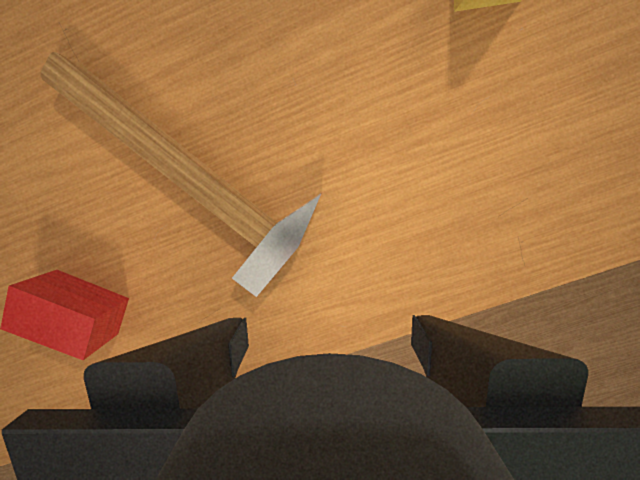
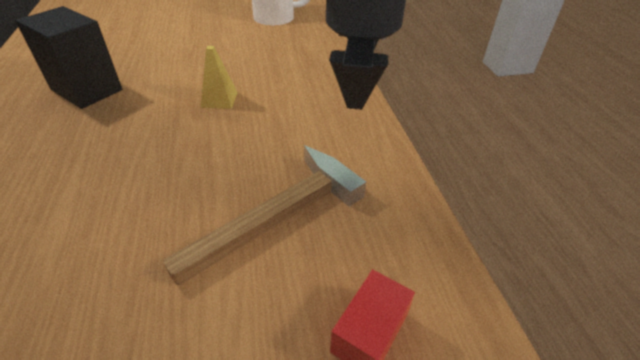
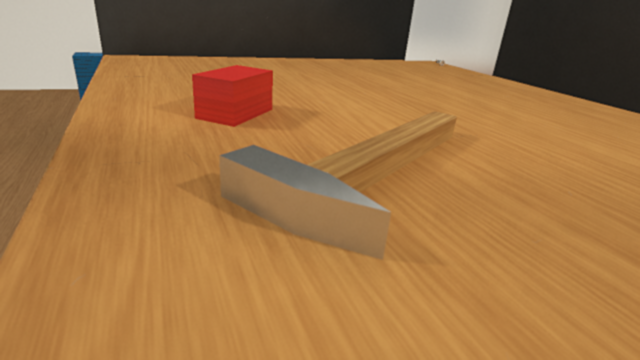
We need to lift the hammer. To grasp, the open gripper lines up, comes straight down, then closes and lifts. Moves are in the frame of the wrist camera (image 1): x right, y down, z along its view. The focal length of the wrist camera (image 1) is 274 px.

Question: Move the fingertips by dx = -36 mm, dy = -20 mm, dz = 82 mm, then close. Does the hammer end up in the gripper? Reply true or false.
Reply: true

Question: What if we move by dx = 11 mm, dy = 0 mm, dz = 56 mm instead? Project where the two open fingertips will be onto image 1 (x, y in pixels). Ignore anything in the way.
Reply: (290, 300) and (398, 298)

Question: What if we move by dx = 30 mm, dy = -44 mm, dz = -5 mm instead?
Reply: (325, 219) and (498, 215)

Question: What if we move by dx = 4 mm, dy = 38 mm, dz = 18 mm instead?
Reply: (266, 401) and (406, 400)

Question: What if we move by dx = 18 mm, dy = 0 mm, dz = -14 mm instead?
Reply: (288, 345) and (477, 343)

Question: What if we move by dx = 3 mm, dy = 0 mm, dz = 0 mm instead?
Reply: (254, 331) and (418, 329)

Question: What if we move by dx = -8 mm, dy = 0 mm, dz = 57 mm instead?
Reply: (260, 299) and (366, 298)

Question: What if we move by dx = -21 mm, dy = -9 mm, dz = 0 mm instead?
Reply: (195, 310) and (358, 307)

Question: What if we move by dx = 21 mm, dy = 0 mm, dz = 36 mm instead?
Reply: (305, 308) and (428, 306)
